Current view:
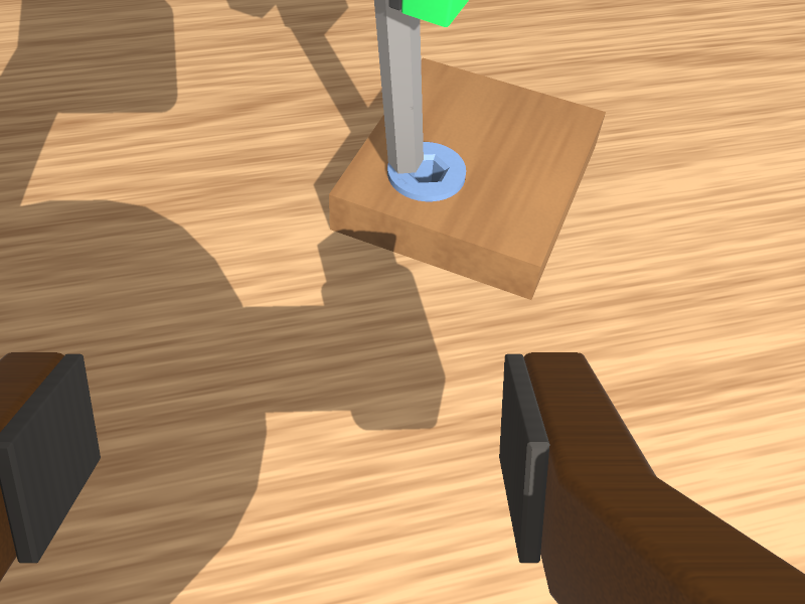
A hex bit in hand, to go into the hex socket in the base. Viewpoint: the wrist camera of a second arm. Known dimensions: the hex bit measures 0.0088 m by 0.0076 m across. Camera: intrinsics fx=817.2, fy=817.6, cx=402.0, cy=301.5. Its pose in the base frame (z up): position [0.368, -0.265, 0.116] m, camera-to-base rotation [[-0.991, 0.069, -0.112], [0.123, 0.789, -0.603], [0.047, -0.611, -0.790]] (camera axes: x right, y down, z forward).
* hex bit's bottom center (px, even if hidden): [405, 162]
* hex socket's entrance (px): [426, 168]
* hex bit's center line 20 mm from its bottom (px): [402, 107]
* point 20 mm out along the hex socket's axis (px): [433, 104]
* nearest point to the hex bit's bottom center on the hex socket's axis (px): [427, 161]
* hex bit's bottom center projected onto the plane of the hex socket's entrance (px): [405, 168]

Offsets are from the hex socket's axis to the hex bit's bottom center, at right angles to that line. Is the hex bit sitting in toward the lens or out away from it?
in

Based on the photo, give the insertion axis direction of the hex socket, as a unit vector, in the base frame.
[0.00, 0.00, -1.00]

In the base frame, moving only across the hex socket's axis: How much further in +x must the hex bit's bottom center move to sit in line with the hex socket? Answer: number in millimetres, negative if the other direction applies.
-5.4

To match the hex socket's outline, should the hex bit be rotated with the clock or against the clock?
against

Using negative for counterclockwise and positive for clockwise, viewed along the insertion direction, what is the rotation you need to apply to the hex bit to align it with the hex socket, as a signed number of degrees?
-4°

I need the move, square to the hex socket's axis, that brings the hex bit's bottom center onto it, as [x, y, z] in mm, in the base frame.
[-5.4, 0.2, 0.0]

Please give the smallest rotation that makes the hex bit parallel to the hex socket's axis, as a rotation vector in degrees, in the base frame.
[9, -6, 0]

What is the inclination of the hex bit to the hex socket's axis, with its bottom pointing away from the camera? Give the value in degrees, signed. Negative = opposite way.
10

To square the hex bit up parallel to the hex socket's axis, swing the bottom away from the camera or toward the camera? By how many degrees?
10 degrees toward

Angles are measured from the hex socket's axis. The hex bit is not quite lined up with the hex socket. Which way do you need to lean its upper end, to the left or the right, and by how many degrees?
To the right, 4°

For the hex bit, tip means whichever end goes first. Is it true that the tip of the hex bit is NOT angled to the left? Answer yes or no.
yes
